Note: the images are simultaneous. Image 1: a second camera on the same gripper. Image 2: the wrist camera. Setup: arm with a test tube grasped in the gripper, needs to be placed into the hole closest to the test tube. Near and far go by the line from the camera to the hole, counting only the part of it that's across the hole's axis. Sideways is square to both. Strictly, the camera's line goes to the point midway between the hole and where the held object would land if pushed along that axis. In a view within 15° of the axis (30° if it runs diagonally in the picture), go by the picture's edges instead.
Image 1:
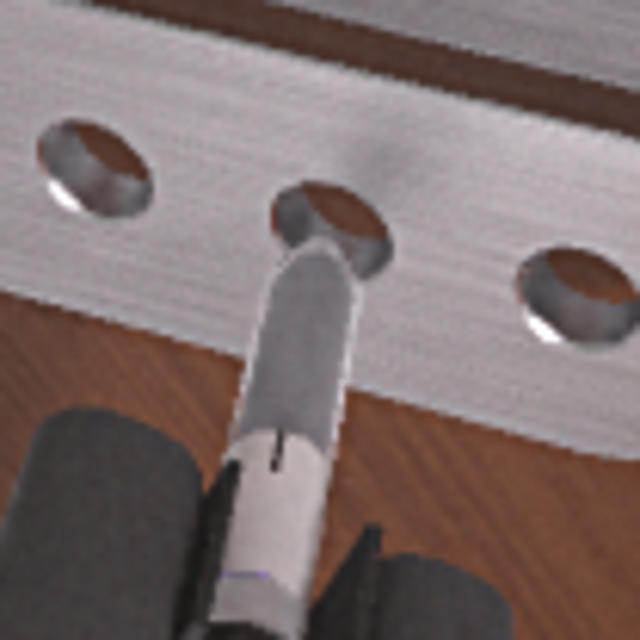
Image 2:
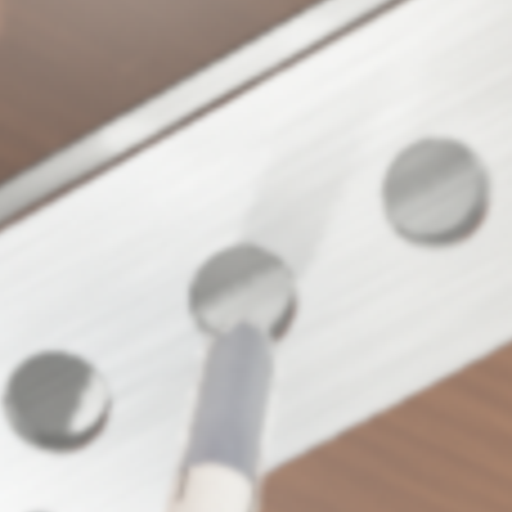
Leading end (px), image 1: (322, 244)
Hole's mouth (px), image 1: (331, 235)
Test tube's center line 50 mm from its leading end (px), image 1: (247, 620)
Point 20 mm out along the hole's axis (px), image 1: (243, 385)
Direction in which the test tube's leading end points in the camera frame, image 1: [0.08, -0.65, 0.76]
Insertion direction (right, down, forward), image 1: [0.35, -0.72, 0.60]
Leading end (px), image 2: (248, 319)
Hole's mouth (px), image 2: (243, 300)
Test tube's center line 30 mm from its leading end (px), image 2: (216, 483)
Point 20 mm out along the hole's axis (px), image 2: (253, 349)
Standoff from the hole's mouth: 3 mm
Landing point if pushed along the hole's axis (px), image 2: (247, 313)
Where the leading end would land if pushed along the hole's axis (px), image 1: (334, 224)
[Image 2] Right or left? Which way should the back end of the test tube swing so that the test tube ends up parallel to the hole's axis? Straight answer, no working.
Right
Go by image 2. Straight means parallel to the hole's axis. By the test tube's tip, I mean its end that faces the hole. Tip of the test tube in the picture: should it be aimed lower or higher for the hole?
lower
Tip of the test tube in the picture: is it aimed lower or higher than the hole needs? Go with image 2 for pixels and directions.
higher
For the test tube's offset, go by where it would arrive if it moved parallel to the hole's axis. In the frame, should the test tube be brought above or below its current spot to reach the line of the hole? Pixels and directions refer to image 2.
Above
